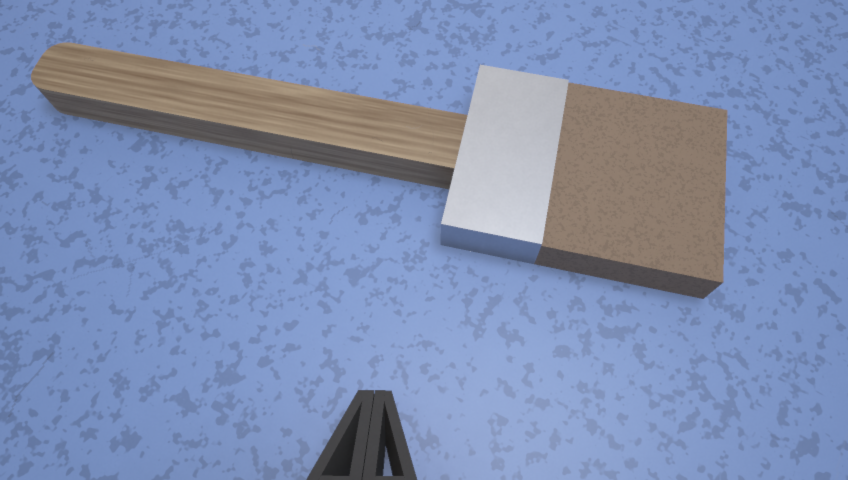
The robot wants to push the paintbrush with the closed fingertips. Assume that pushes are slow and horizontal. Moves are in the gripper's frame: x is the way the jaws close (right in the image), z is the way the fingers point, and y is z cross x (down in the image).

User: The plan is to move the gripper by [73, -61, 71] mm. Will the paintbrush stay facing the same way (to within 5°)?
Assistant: No.

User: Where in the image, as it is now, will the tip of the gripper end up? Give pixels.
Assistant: [634, 89]

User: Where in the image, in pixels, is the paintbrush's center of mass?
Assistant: [446, 149]

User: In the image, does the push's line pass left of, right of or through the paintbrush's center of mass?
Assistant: Right of it
